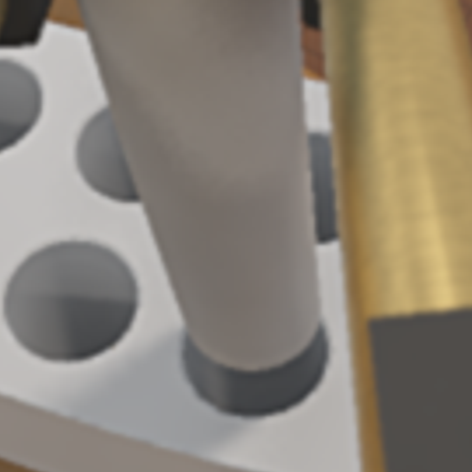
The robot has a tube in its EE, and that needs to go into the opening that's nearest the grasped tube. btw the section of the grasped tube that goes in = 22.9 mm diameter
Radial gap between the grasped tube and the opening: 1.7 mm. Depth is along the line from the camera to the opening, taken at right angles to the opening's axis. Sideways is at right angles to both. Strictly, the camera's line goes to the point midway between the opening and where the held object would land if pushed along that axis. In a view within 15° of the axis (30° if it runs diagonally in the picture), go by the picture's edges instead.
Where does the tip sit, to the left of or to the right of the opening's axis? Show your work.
Tip at [252, 308], opening at [254, 349]
Gap along the axis ≈ 17.4 mm
Pushed straight in, it lands at [264, 348]
Its miss has a component of 9.5 px right
Scale that way ≈ 5.6 px/mm
Offset = 9.5 / 5.6 = 1.7 mm
=> right
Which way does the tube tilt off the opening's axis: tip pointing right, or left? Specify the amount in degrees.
1° left
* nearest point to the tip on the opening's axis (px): [241, 309]
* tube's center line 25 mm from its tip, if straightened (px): [231, 238]
